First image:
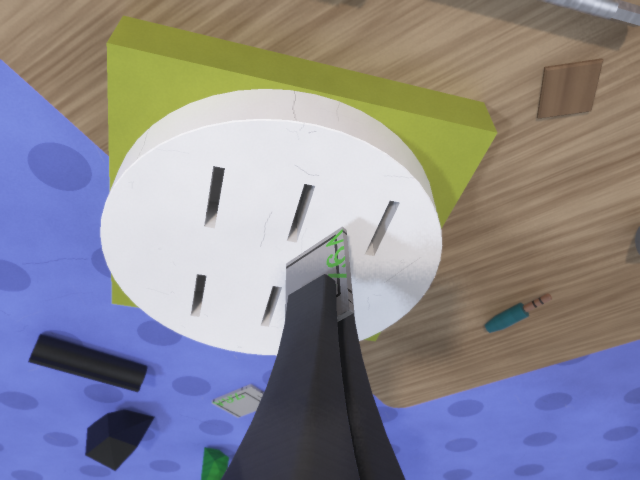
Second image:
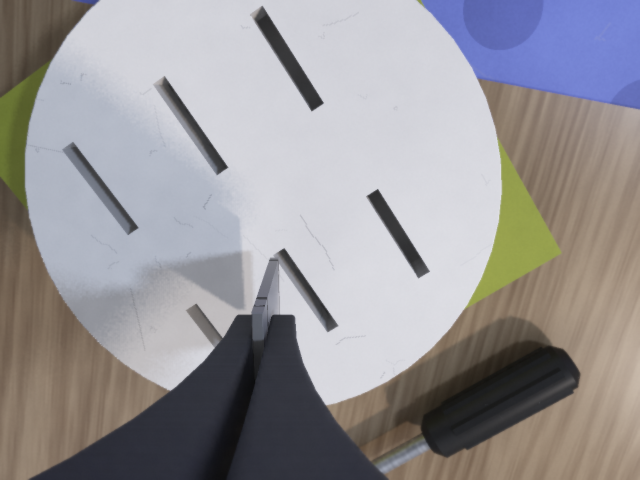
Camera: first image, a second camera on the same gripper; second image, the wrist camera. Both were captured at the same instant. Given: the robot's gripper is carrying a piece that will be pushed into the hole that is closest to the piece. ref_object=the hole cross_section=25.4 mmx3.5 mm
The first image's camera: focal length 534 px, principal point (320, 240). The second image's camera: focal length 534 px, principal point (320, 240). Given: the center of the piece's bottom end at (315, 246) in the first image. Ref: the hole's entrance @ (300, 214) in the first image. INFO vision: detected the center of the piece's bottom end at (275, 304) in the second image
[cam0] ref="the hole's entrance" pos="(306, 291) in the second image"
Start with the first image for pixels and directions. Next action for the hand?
Turn the piece 33° counterclockwise, as seen from its rear end. Move the piece 4.8 mm left and 5.2 mm toward the camera. Then push it straight in.

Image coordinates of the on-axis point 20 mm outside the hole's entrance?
(299, 260)

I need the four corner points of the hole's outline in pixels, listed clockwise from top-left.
(304, 183), (315, 185), (296, 242), (286, 240)

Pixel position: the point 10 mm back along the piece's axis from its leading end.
(316, 270)

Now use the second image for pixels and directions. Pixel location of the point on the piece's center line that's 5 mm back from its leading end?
(273, 313)

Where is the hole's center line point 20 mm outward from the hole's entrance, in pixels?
(303, 323)

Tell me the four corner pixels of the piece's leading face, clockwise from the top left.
(270, 257), (279, 257), (281, 349), (272, 349)

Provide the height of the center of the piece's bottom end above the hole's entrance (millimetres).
9.3 mm

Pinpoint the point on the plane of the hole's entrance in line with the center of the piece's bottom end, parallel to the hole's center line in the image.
(278, 291)

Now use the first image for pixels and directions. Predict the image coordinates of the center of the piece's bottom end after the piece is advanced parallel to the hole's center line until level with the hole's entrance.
(315, 226)
